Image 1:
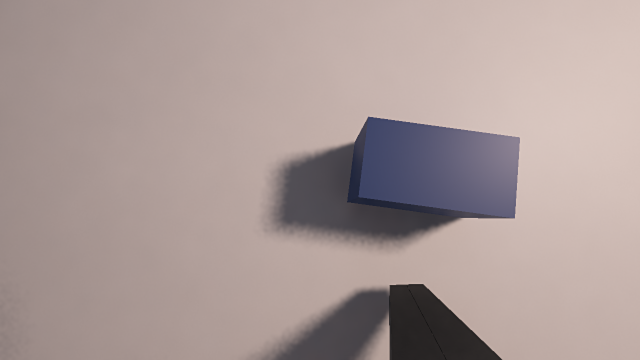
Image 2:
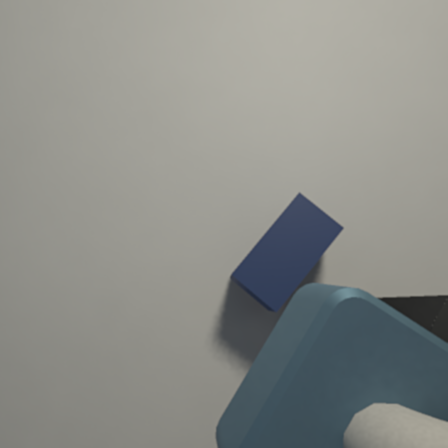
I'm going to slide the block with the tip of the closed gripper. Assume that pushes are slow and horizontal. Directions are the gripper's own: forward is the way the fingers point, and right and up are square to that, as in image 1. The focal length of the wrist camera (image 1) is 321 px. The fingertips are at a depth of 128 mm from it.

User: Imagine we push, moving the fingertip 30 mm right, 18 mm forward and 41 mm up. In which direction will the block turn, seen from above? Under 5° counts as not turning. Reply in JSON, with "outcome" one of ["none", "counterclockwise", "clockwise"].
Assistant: {"outcome": "counterclockwise"}

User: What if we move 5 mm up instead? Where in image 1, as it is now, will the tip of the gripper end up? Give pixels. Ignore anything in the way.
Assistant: (405, 280)
